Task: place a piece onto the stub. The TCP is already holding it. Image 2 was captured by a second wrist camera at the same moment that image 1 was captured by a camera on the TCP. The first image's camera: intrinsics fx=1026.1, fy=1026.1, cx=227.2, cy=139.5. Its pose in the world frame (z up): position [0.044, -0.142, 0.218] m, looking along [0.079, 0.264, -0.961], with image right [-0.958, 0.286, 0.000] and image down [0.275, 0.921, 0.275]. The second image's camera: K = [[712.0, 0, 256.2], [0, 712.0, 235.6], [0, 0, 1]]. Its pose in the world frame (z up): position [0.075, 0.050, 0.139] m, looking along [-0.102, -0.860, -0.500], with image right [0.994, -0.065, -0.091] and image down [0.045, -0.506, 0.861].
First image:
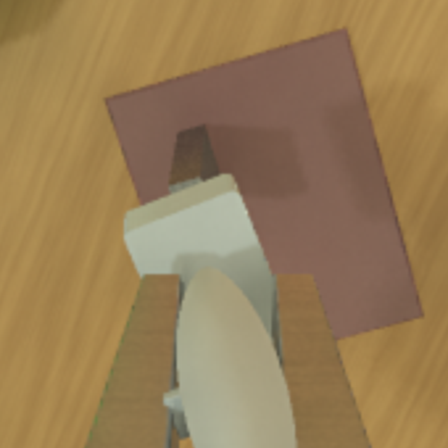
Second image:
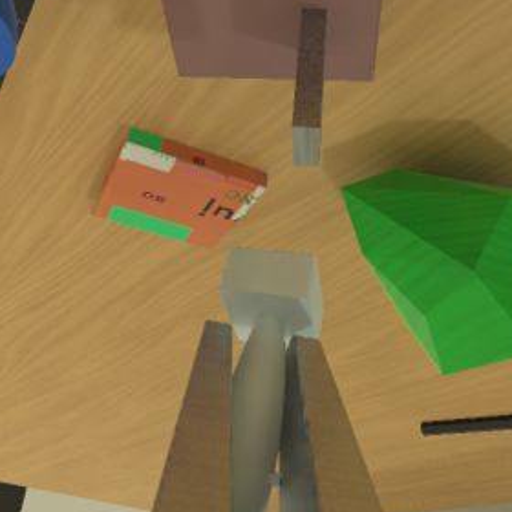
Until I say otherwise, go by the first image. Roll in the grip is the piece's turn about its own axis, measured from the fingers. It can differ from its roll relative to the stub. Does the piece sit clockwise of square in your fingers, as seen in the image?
No
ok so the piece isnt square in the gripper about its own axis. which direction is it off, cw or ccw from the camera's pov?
ccw
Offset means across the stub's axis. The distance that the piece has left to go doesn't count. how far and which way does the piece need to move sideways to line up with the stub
2.5 mm left
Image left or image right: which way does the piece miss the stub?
Image right
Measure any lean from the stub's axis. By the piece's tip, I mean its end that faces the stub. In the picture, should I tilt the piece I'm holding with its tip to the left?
No
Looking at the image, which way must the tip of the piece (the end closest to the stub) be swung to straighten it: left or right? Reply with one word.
right
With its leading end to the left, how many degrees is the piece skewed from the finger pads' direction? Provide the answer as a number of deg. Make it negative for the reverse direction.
5.6
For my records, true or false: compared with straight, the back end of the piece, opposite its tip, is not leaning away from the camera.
True
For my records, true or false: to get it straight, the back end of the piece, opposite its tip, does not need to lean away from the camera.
False
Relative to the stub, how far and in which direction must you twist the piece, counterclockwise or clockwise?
Twist it 4.0° clockwise.
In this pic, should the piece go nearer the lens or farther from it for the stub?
Farther
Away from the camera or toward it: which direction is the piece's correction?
Away from the camera.
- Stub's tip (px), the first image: (195, 217)
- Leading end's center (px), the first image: (207, 266)
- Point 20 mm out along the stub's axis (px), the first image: (192, 259)
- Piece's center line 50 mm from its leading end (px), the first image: (243, 436)
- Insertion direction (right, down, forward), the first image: [0.00, -0.28, 0.96]
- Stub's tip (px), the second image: (305, 147)
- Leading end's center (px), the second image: (279, 280)
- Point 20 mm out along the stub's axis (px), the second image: (300, 222)
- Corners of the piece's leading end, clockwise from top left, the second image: (228, 245), (316, 254), (324, 311), (247, 302)
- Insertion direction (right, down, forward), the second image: [0.09, -0.86, 0.50]
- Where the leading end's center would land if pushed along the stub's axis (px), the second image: (289, 155)
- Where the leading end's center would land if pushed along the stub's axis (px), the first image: (210, 196)
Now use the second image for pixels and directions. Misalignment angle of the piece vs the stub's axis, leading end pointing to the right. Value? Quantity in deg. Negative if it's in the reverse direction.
5.8
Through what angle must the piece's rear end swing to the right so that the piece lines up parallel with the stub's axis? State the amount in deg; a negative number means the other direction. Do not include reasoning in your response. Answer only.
5.8
